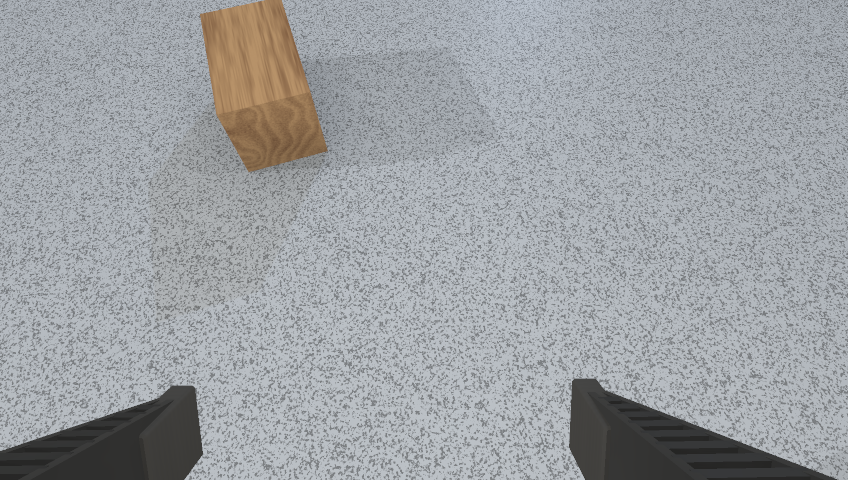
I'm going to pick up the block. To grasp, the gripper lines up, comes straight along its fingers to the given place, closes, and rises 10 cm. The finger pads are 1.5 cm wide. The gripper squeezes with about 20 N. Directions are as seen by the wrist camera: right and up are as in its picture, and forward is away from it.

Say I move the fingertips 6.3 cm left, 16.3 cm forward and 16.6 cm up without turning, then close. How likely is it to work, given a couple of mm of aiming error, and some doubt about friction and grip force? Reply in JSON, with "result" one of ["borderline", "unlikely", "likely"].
{"result": "unlikely"}

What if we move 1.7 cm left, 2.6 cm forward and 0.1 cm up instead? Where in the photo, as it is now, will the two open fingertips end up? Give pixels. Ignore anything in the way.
(184, 379) and (479, 374)

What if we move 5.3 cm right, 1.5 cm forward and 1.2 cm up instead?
(431, 350) and (753, 344)

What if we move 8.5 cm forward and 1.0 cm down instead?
(300, 363) and (504, 359)
